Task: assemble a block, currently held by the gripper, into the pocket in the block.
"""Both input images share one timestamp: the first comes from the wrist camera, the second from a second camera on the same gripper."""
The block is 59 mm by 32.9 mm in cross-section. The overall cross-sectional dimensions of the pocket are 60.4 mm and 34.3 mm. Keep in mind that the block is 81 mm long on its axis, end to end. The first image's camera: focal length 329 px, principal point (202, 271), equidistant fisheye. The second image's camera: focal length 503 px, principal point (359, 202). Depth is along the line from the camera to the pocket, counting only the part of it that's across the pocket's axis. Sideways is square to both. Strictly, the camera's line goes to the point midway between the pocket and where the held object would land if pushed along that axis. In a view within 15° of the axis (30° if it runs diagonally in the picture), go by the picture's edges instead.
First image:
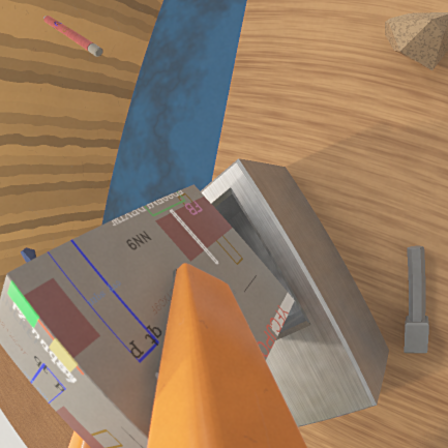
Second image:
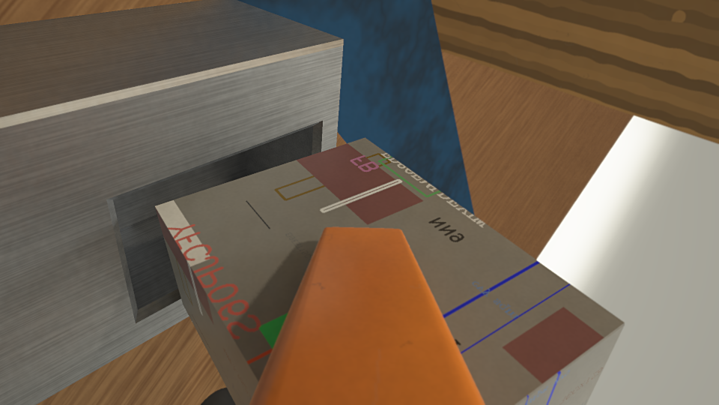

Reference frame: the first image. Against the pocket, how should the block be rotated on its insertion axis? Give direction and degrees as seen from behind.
Clockwise 5°

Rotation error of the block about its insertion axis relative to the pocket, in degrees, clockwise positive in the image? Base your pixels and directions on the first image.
-5

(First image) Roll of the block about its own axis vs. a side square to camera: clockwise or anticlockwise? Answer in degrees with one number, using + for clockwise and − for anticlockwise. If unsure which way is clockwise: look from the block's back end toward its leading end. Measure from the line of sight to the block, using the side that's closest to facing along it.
3

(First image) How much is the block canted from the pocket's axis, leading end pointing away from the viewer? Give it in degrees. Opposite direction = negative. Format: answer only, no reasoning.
1

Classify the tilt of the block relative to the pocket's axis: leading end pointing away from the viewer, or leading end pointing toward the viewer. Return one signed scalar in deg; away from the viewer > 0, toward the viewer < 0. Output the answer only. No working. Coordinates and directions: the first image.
1

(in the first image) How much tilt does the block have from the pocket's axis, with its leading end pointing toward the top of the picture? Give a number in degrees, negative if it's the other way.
13

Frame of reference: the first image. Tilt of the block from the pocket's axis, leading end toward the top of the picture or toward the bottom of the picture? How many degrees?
13 degrees up

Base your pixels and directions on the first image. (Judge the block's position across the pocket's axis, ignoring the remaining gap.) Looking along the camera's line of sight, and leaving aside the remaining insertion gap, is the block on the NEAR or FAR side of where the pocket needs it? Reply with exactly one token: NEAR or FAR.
FAR

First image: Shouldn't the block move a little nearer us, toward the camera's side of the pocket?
Yes
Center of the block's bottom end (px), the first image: (218, 264)
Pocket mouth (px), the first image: (236, 276)
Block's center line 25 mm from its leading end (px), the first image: (188, 293)
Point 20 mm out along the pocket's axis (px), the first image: (211, 288)
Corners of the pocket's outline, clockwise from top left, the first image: (178, 236), (229, 193), (304, 322), (242, 350)
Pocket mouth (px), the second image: (236, 214)
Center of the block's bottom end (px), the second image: (276, 218)
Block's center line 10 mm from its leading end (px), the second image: (293, 237)
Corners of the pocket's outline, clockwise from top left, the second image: (117, 203), (317, 128), (313, 221), (141, 314)
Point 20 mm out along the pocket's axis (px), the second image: (283, 249)
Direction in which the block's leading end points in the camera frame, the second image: [-0.56, -0.49, 0.66]
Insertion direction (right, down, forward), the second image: [-0.74, -0.43, 0.52]
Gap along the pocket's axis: 8.3 mm
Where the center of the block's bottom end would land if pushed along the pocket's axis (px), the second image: (257, 205)
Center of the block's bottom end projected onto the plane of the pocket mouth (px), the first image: (228, 261)
